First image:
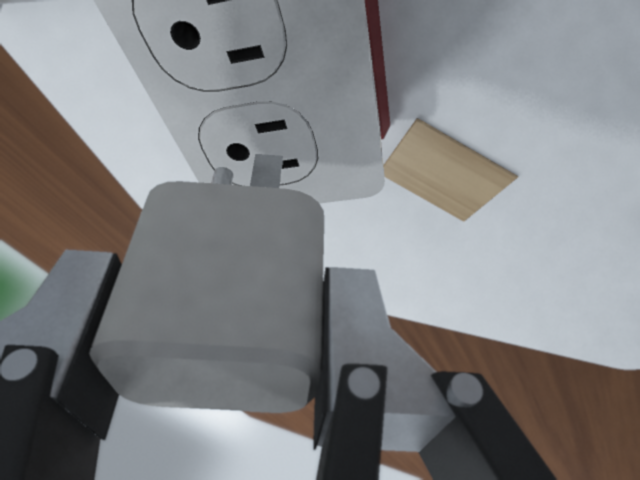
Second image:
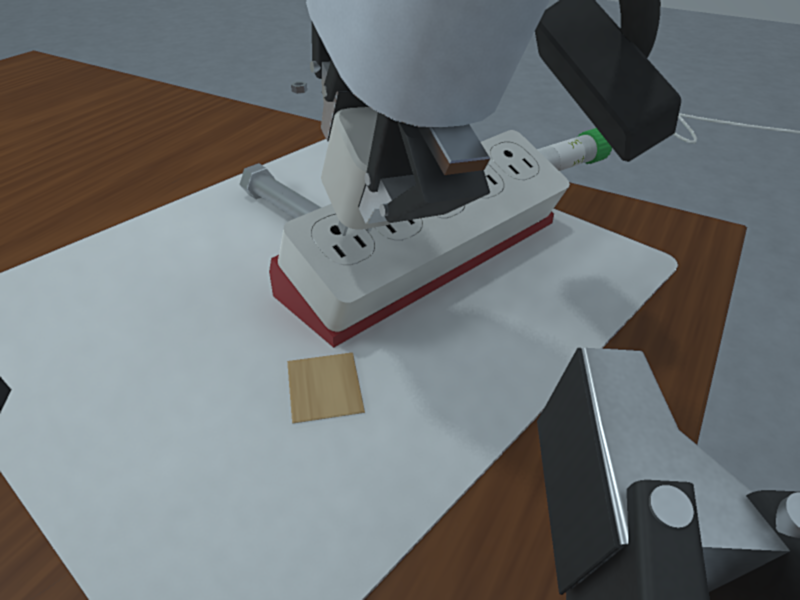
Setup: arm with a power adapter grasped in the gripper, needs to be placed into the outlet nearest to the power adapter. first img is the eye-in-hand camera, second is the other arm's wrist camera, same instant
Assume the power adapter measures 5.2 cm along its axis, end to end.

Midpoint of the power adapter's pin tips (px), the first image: (248, 174)
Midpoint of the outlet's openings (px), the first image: (259, 149)
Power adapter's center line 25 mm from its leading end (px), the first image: (233, 258)
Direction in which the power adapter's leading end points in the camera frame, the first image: [0.02, -0.78, 0.62]
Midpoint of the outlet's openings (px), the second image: (343, 238)
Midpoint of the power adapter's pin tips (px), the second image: (350, 220)
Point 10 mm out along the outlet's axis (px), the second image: (347, 225)
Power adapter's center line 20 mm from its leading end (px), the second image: (359, 191)
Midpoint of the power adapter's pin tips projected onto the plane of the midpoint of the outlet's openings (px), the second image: (345, 236)
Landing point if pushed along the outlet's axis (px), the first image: (254, 143)
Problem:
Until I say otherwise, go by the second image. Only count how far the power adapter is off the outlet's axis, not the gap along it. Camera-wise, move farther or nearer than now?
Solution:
Nearer
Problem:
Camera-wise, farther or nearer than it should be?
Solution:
Farther
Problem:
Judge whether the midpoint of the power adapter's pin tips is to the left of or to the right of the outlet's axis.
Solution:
Right
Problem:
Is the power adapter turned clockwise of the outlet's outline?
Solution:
Yes.
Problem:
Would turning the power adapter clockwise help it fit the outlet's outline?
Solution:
No.
